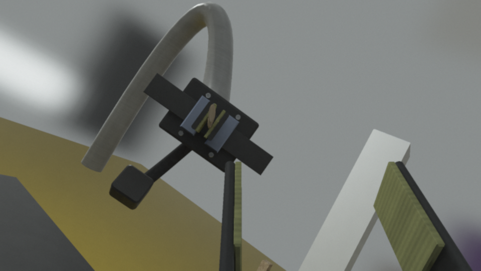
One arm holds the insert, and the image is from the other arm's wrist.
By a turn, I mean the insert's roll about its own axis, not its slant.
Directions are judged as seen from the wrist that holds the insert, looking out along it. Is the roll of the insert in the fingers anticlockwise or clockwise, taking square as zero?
Clockwise
